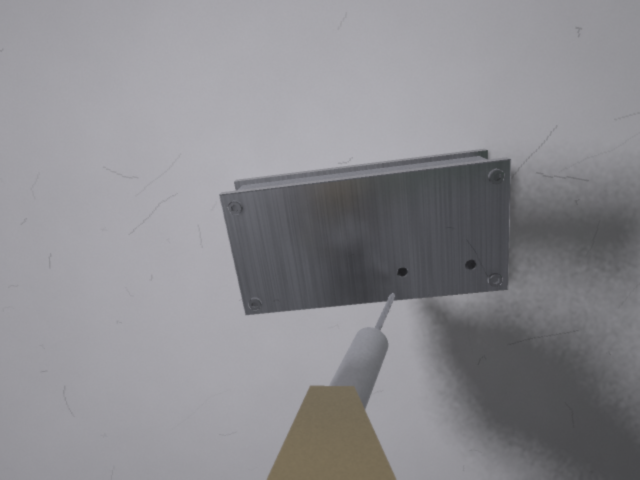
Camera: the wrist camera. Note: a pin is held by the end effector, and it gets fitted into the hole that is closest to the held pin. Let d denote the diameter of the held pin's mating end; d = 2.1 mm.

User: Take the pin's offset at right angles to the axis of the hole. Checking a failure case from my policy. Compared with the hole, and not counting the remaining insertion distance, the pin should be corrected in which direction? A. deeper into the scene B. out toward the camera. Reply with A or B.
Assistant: B
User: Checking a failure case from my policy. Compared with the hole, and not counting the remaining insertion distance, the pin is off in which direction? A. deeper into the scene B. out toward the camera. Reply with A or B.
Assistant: A
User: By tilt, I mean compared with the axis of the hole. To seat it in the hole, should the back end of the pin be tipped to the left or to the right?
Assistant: right
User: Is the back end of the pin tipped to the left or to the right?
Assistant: left
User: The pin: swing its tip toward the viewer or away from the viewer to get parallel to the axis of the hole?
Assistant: Toward
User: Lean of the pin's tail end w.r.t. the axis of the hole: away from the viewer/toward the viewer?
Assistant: Toward
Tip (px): x=393, y=293
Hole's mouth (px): x=402, y=272
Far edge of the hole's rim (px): x=404, y=276
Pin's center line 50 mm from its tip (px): x=360, y=367
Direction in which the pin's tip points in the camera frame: [0.34, -0.29, 0.89]
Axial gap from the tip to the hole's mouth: 6.2 mm
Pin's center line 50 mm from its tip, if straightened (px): x=418, y=378
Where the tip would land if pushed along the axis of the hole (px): x=391, y=286
